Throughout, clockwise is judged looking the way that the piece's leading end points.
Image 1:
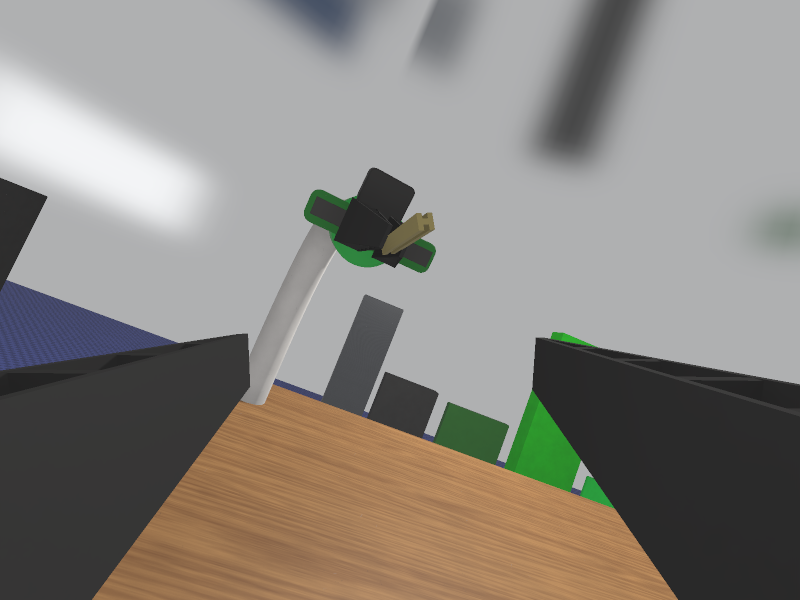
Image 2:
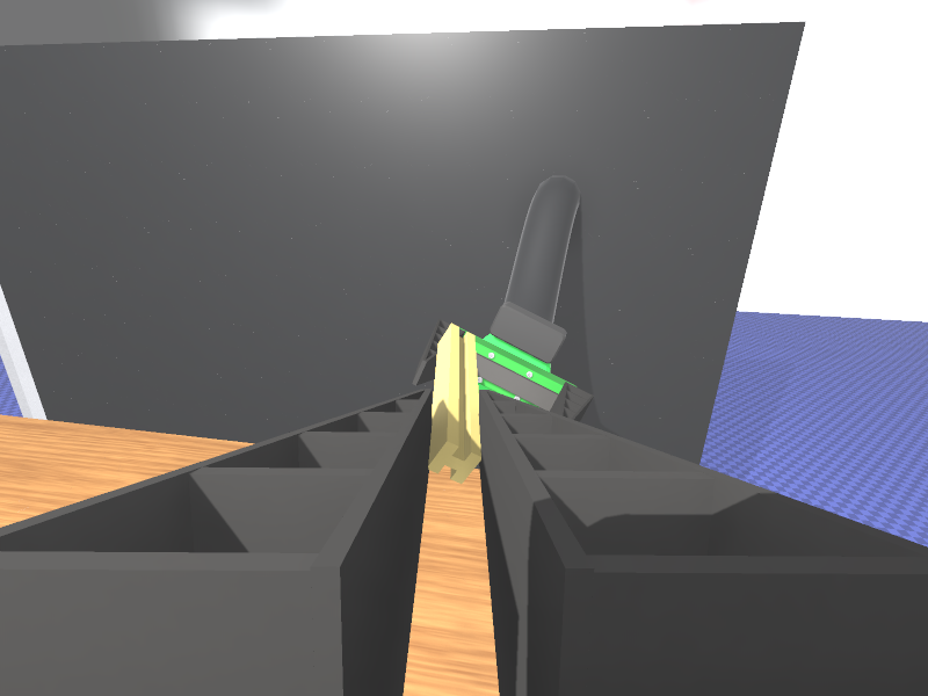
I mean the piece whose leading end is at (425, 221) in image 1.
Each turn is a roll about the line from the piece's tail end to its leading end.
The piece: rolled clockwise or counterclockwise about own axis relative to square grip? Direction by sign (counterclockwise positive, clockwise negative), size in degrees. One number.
-30
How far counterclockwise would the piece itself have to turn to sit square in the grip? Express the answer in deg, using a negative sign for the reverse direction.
30
